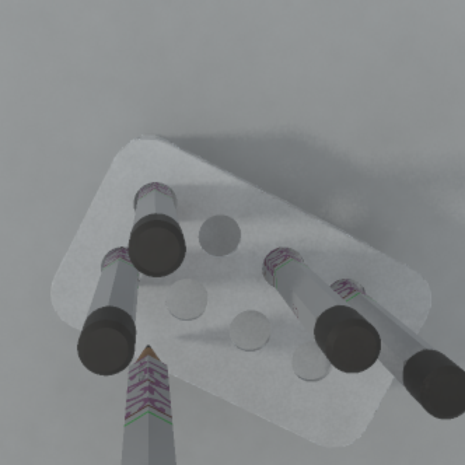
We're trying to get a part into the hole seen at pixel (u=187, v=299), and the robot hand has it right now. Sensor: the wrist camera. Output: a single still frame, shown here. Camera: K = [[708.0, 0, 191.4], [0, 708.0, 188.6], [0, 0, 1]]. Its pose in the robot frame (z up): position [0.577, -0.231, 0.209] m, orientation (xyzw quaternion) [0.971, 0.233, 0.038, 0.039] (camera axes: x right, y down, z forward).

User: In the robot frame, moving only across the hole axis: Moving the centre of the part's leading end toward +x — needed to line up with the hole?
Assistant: yes
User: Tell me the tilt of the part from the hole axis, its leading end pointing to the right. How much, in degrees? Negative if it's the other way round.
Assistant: -1
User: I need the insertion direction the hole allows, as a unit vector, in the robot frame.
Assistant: [0.00, 0.00, -1.00]
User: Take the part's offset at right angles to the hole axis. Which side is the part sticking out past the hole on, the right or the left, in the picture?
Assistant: left
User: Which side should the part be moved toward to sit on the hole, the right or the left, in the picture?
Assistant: right
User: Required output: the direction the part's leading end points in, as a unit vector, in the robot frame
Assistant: [0.01, -0.03, -1.00]
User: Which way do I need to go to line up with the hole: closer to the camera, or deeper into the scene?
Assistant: Closer to the camera.
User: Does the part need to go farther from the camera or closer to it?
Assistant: Closer to the camera, by 8.5 mm.
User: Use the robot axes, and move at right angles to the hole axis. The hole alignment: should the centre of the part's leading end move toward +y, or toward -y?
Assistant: +y
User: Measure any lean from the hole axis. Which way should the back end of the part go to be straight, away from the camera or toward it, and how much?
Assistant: Away from the camera, 2 degrees.
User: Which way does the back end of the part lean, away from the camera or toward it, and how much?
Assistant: Toward the camera, 2 degrees.
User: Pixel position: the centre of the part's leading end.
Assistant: (148, 346)
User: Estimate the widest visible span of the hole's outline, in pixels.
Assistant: 43 px
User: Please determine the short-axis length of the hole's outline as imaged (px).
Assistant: 42 px
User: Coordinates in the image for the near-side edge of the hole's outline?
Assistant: (185, 278)
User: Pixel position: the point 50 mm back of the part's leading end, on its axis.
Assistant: (148, 435)
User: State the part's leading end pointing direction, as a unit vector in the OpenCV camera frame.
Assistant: [-0.06, -0.07, 1.00]
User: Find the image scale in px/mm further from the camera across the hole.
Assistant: 4.0
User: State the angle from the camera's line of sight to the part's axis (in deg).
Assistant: 16°
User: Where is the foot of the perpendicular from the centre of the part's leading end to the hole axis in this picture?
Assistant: (188, 307)
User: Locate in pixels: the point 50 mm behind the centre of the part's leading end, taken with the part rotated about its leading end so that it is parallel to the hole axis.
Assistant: (146, 443)
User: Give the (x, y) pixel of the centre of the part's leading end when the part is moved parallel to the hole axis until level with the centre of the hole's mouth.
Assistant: (148, 337)
